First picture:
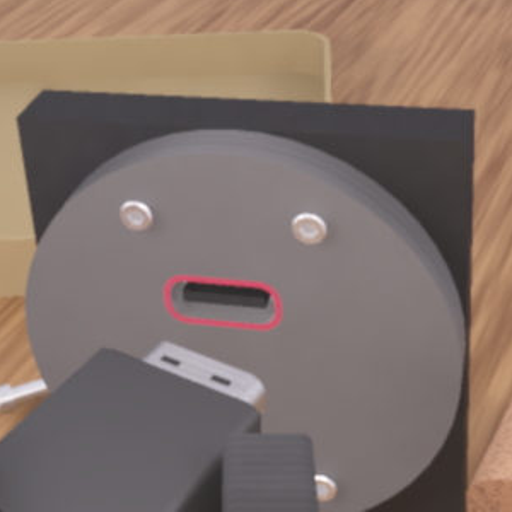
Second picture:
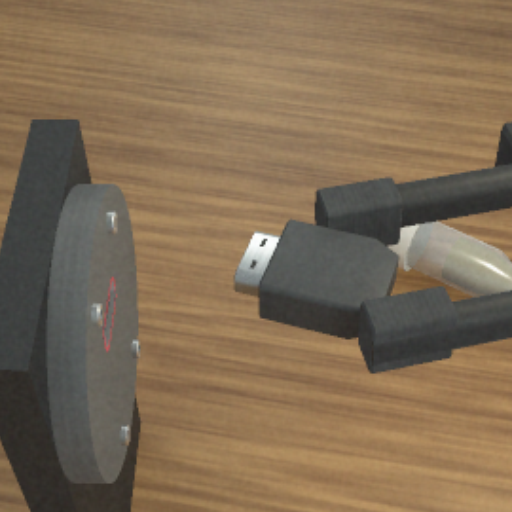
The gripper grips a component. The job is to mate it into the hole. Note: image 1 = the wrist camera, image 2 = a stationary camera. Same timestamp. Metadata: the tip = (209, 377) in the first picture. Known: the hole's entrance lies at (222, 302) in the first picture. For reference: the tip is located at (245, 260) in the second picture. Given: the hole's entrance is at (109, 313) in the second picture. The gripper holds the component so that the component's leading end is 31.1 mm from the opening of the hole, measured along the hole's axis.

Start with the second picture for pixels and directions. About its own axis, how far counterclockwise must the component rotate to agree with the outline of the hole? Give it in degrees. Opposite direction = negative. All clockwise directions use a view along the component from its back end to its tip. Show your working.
Across its tip, its midline runs from (233, 285) to (256, 236)
Matched to the hole, that would run from (233, 287) to (256, 234)
So it's rolled about 4° clockwise
=> 4
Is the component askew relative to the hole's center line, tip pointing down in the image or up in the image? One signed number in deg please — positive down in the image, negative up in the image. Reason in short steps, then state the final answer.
Tip at (245, 260)
30 mm back along its center line: (373, 291)
If it were straight, that would be at (377, 262)
The difference has a component of 29.2 px down in the image
At about 4.47 px/mm, that's 29.2 / 4.47 = 6.5 mm
Its back end leans asin(6.5 / 30) = 13° that way, so its tip points up in the image
=> -13
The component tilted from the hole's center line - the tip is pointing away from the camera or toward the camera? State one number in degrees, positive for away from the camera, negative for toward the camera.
11
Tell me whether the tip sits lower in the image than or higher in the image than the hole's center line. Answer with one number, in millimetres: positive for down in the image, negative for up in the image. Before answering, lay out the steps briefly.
Tip at (245, 260), hole at (109, 313)
Gap along the axis ≈ 31.1 mm
Pushed straight in, it lands at (107, 258)
Its miss has a component of 54.7 px up in the image
Scale that way ≈ 4.39 px/mm
Offset = 54.7 / 4.39 = 12.5 mm
=> -12.5
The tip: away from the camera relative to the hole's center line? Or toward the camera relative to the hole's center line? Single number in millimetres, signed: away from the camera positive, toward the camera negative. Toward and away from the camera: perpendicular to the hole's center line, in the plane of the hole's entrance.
-3.5
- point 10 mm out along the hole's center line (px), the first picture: (204, 341)
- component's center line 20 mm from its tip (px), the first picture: (115, 477)
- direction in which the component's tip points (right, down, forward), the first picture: [0.52, -0.39, 0.76]
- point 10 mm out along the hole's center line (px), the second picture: (153, 314)
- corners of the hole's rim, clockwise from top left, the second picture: (112, 276), (116, 294), (107, 351), (103, 333)
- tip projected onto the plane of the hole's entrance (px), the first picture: (265, 247)
